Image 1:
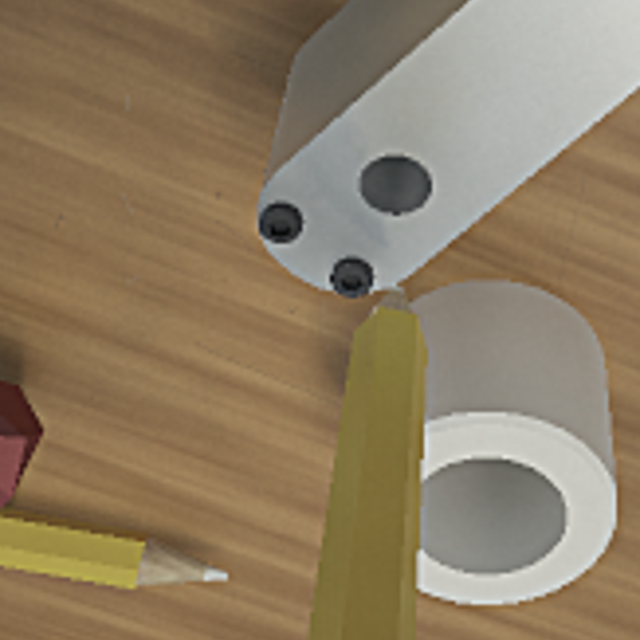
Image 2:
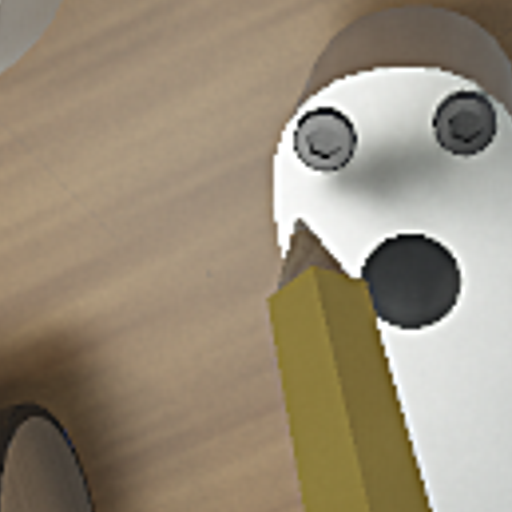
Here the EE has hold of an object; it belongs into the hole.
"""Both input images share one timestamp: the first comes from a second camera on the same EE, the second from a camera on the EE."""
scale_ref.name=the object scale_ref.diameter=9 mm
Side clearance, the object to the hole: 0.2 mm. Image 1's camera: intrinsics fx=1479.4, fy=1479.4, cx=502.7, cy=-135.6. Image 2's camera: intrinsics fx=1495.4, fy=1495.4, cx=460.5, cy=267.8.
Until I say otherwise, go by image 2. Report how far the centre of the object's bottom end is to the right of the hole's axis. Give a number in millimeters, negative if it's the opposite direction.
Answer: -10.8
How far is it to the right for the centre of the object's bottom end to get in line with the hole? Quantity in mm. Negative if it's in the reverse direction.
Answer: +10.8
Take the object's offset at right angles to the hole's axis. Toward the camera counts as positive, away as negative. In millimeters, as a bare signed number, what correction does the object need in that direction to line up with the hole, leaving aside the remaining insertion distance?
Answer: -5.3
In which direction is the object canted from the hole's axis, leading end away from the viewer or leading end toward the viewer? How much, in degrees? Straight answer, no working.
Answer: Toward, 9.0°
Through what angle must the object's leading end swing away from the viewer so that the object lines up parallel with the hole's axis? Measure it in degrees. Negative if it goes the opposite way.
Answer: +9.0
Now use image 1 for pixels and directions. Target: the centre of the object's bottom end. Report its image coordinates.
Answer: (396, 286)
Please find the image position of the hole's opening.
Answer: (395, 185)
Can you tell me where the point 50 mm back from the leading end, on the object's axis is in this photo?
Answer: (374, 508)
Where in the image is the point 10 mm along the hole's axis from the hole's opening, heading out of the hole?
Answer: (390, 234)
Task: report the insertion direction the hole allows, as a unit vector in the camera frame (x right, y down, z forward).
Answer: [0.00, -0.41, 0.91]
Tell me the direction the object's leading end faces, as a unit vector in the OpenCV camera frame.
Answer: [-0.03, -0.14, 0.99]
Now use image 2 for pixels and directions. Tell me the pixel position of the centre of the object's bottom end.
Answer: (299, 222)
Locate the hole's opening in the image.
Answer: (410, 282)
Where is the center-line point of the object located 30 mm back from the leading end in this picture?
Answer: (346, 425)
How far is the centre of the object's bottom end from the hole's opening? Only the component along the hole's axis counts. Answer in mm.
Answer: 5.2 mm
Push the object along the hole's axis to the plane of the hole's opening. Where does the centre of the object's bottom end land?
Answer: (305, 204)
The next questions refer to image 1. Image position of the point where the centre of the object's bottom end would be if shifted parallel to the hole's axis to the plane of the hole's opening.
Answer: (398, 260)
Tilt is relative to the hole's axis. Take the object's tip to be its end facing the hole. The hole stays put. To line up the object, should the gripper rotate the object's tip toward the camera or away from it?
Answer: Rotate the tip 16.1° toward the camera.
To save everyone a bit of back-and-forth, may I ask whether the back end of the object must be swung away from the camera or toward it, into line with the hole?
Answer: Away
